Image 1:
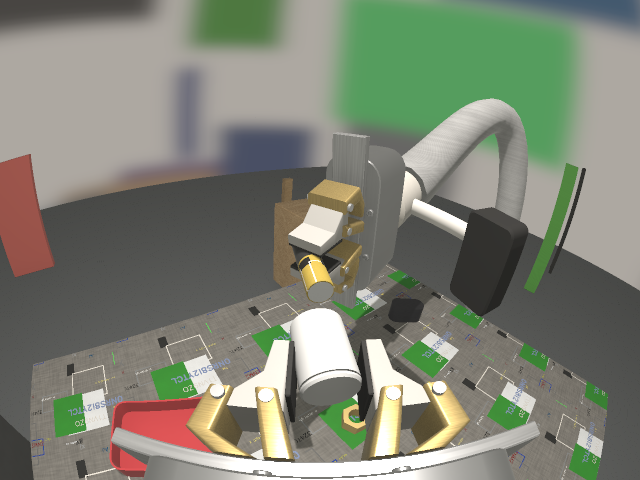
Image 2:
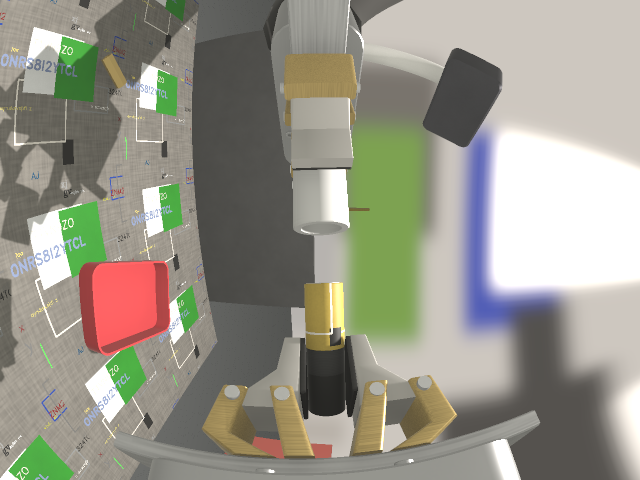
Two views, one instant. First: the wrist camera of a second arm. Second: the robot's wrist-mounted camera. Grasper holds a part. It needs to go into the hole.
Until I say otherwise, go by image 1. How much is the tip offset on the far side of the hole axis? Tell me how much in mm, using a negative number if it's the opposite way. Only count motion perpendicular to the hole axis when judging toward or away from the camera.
1.4

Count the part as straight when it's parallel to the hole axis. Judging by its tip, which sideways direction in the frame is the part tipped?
Right

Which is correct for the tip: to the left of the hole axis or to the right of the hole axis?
Right

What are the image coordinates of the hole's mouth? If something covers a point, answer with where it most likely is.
(316, 326)

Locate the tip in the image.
(320, 292)

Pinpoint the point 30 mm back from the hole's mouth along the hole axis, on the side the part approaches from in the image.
(305, 283)

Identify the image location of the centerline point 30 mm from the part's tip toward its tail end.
(308, 259)

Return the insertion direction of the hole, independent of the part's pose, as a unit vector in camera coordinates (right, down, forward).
[0.18, 0.51, -0.84]

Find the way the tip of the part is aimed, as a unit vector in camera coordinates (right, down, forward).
[0.23, 0.50, -0.84]

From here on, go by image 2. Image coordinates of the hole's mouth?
(321, 229)

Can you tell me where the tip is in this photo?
(323, 282)

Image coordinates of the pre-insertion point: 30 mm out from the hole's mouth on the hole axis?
(324, 304)

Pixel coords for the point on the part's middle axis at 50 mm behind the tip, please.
(326, 409)

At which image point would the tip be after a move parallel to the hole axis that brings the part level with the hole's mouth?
(321, 224)

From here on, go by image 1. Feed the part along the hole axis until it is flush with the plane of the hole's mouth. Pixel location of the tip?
(330, 325)

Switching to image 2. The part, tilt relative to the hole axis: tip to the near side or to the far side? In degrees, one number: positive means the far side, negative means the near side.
-3.1
